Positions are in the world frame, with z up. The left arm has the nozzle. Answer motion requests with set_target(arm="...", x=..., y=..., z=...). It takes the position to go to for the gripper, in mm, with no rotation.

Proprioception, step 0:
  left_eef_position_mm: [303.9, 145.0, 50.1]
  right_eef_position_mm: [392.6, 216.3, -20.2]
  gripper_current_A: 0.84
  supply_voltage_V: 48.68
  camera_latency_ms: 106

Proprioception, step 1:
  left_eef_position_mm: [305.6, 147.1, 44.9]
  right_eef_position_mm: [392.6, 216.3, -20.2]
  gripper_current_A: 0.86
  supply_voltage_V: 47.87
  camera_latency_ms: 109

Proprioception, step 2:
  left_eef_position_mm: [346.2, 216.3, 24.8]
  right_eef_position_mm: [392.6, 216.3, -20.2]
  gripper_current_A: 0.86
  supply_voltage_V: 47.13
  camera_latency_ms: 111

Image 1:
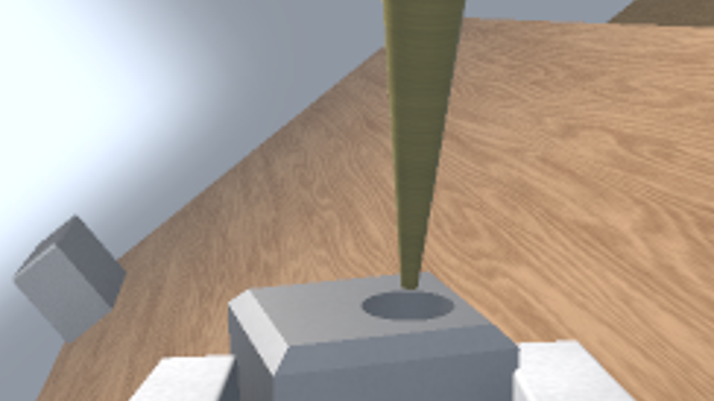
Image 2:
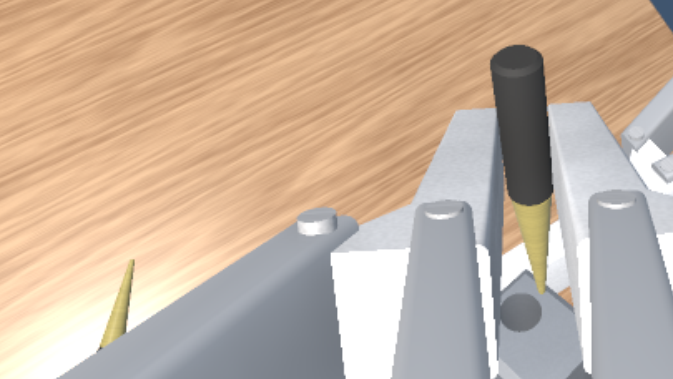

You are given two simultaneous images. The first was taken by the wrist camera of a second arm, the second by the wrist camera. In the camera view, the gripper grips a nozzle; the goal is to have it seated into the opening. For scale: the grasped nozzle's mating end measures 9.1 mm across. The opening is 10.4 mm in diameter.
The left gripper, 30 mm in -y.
set_target(arm="left", x=346.2, y=186.3, z=24.8)
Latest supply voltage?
47.13 V
